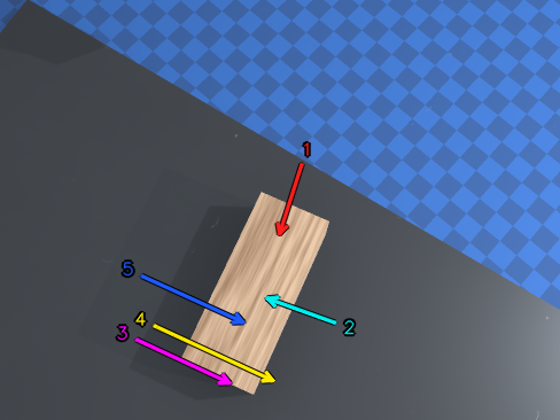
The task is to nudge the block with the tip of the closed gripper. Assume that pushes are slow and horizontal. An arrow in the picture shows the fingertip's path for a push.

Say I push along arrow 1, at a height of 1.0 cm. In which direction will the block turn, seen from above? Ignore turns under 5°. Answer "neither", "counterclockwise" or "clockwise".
neither
